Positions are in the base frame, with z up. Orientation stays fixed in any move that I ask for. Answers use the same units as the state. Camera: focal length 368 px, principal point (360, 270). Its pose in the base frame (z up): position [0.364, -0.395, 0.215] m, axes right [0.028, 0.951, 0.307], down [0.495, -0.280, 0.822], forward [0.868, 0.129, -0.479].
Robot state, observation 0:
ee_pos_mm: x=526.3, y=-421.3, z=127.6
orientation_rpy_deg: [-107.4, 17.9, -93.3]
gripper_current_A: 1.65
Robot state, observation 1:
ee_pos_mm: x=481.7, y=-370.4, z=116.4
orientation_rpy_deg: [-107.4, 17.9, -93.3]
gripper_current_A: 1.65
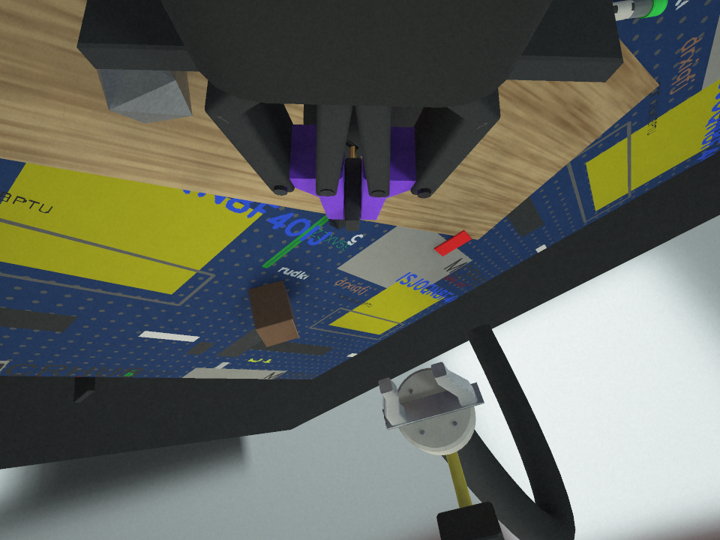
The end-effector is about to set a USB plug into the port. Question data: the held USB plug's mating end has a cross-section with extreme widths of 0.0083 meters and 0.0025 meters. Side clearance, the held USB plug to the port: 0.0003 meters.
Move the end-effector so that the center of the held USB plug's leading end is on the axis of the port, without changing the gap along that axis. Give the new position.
x=489.7, y=-371.0, z=114.1
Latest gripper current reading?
1.65 A
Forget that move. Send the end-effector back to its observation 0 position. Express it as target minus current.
x=44.6, y=-50.9, z=11.2
